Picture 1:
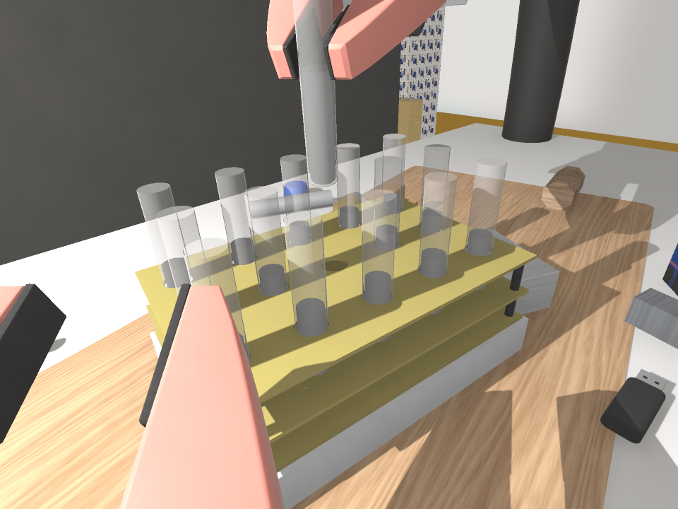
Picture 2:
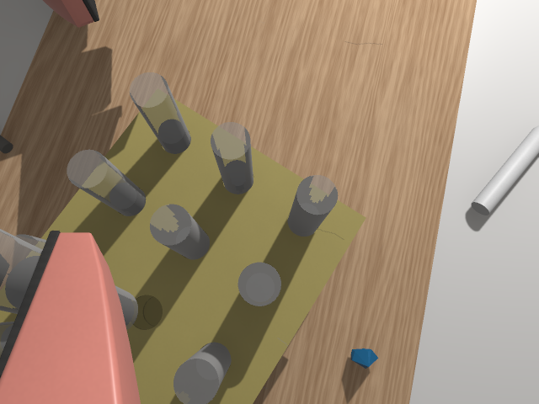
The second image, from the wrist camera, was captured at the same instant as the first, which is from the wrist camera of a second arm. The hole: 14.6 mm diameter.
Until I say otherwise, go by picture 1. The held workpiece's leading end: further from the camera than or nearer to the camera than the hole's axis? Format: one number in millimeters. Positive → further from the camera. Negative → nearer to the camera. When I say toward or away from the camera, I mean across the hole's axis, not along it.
0
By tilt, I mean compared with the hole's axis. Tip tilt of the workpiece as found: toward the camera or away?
As found, the tip is tilted 10° away from the camera.
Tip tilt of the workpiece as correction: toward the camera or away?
As correction, the tip should be tilted 10° toward the camera.
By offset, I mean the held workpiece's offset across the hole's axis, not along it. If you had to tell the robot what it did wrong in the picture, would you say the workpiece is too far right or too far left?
I'd say it's too far left.
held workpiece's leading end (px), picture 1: (323, 180)
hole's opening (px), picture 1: (334, 264)
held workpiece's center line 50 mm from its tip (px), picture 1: (316, 67)
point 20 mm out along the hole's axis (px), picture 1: (332, 230)
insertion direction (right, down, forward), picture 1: [0.03, 0.87, 0.49]
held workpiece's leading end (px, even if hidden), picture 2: (118, 312)
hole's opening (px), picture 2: (145, 312)
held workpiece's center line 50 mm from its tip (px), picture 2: (31, 282)
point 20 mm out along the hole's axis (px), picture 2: (131, 313)
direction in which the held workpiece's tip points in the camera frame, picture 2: [0.07, 0.38, 0.92]
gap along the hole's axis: 46 mm
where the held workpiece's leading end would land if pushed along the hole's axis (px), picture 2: (153, 309)
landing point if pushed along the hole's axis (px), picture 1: (328, 264)
